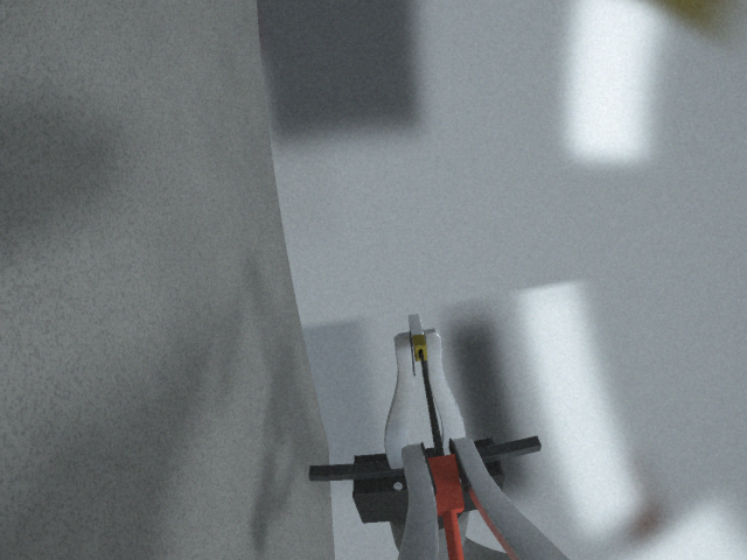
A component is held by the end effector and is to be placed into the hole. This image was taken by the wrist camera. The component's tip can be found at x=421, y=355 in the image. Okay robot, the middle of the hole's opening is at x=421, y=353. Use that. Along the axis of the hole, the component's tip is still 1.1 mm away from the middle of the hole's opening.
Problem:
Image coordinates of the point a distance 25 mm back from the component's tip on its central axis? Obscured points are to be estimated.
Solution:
x=432, y=416

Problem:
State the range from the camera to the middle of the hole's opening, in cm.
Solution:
13.1 cm

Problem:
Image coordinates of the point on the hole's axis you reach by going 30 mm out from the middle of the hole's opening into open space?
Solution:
x=432, y=412

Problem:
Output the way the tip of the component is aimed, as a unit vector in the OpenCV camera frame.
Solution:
[-0.06, -0.68, 0.73]

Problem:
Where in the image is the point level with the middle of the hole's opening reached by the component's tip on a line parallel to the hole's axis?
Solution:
x=421, y=353

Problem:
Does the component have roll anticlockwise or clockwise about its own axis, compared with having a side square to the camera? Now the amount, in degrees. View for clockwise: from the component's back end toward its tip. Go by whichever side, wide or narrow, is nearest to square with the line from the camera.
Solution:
Unclear from this view: somewhere between 13.0° clockwise and 20.0° anticlockwise. A closer look or another angle would help.

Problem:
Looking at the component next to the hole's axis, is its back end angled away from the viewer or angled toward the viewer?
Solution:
Away

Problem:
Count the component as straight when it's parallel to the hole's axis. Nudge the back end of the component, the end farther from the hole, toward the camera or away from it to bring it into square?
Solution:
Toward the camera

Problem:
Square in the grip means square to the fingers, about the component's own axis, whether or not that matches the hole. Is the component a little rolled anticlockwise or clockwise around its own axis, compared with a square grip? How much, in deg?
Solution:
Can't tell exactly from this view: probably between 22.0° clockwise and 11.0° anticlockwise. I'd look again from closer, or from another side.

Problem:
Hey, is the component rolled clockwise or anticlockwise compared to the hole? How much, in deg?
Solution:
Hard to tell from this view: somewhere between 11.0° clockwise and 22.0° anticlockwise. A closer look or another angle would help.
